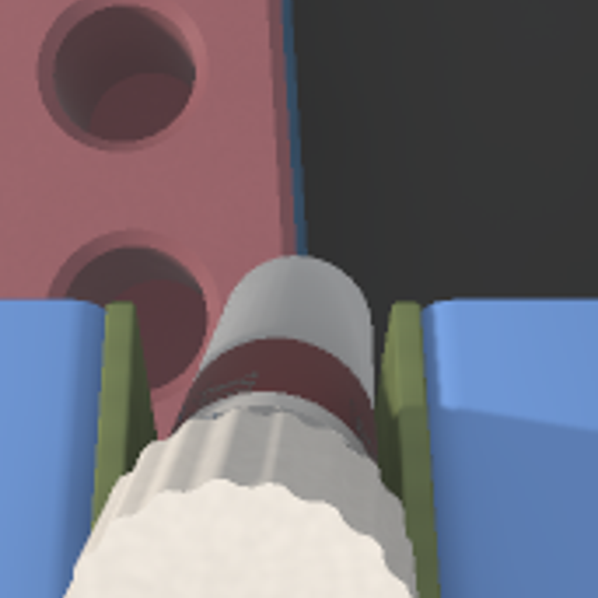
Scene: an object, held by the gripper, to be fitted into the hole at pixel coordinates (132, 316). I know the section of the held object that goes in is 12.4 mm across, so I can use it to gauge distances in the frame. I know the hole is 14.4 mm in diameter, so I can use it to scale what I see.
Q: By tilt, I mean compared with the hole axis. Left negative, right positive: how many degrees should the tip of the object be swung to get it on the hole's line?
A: -2°

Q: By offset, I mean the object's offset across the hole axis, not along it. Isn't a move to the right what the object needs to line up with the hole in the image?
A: No

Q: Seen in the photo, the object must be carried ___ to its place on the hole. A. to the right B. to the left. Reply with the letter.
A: B

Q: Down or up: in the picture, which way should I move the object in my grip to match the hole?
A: up

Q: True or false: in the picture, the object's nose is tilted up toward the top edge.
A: True

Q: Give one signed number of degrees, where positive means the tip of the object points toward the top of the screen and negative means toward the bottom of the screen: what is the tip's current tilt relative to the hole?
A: 20
